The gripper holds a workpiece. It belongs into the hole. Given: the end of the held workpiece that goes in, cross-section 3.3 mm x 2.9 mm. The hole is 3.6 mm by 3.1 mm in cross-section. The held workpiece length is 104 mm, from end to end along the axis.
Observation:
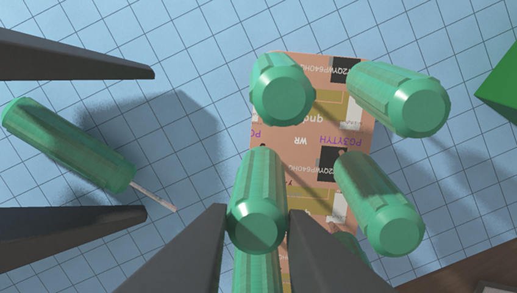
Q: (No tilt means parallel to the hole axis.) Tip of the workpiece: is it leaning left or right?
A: Right.
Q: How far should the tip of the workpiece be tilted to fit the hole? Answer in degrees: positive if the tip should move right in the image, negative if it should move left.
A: -2.5°
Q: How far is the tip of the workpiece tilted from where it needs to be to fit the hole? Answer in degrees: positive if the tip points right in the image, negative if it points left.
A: +2.5°
